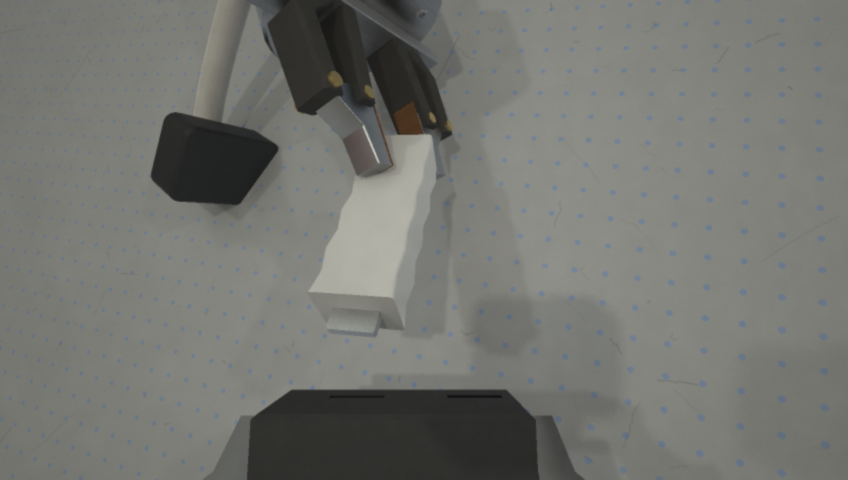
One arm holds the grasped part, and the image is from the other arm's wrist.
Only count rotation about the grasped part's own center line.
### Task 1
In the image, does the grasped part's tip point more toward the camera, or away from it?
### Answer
toward
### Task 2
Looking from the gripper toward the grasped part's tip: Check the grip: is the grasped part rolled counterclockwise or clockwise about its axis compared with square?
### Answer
counterclockwise
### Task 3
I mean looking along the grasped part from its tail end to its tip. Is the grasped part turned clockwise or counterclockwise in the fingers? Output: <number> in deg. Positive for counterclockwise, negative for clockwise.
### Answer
+26.0
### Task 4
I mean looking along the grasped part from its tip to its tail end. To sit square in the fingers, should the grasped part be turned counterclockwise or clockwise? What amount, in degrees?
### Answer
26.0° counterclockwise
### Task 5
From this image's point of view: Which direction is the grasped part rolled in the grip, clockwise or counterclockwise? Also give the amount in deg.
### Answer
26.0° clockwise
